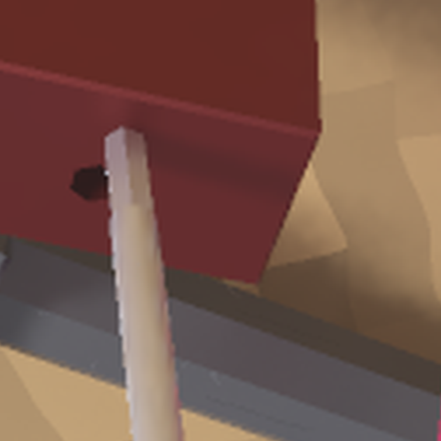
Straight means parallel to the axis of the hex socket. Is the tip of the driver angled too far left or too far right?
Too far left

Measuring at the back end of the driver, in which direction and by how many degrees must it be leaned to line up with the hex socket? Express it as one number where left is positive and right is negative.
+5°

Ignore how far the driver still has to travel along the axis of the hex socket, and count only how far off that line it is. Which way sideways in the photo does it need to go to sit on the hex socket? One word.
left

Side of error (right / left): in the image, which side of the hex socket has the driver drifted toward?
Right

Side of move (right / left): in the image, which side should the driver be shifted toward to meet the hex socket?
Left

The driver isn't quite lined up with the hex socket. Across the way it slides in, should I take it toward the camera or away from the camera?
away

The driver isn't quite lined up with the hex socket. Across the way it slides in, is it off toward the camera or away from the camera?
toward

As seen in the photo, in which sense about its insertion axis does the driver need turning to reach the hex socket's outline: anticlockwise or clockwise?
clockwise

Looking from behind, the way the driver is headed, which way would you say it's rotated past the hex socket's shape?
Counterclockwise.

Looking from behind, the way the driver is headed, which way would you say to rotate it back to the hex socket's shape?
Clockwise.

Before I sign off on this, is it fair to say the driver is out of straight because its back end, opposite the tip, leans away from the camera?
No

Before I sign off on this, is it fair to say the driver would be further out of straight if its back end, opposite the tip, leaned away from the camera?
No
